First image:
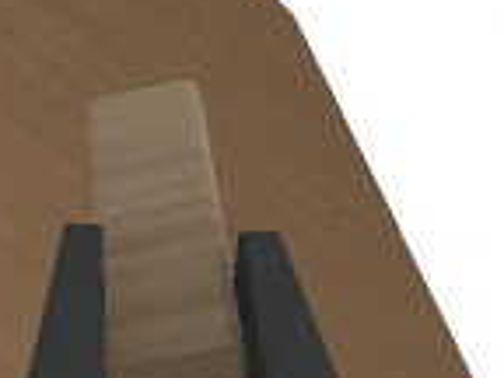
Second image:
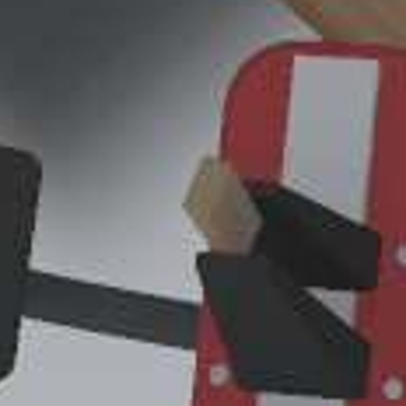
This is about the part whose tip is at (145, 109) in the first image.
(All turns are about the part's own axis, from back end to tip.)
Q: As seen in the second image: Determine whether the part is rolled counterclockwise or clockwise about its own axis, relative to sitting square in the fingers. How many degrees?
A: 16° clockwise
